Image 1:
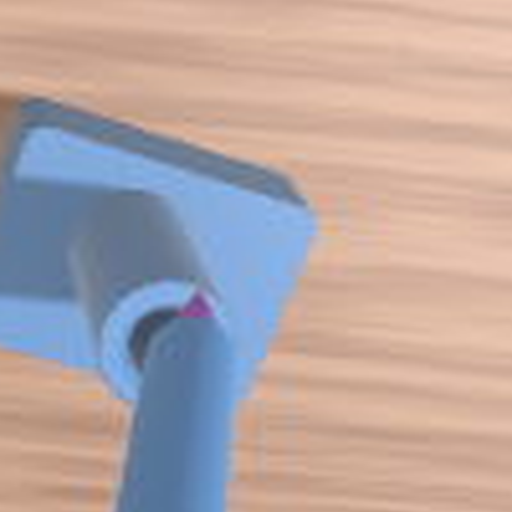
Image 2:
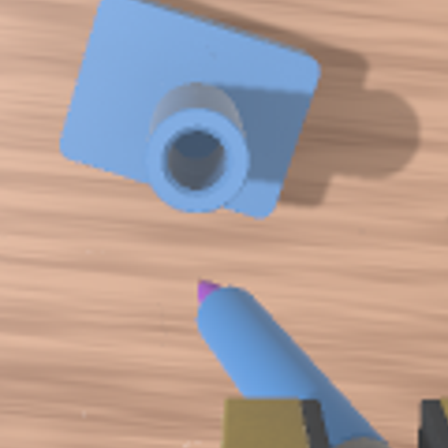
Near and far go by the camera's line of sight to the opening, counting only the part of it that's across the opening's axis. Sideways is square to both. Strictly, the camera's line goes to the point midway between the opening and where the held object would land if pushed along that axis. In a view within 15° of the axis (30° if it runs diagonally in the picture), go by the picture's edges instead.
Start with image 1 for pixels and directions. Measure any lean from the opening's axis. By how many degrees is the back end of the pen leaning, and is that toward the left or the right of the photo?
10°, toward the left.
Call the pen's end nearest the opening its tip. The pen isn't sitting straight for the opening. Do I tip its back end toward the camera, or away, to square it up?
Away
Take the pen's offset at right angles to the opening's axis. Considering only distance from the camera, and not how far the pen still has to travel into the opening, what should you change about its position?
Move it farther from the camera
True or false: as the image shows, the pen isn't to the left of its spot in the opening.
True
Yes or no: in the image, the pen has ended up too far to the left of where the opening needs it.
No
